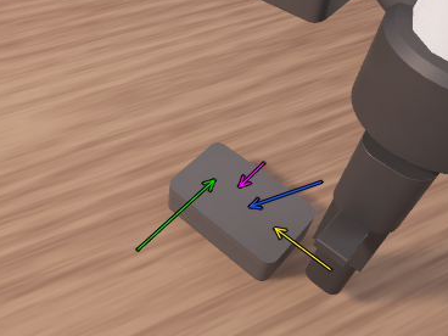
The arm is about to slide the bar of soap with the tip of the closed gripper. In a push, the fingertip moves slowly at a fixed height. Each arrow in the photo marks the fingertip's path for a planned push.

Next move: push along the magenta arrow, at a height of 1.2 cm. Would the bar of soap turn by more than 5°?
Yes.
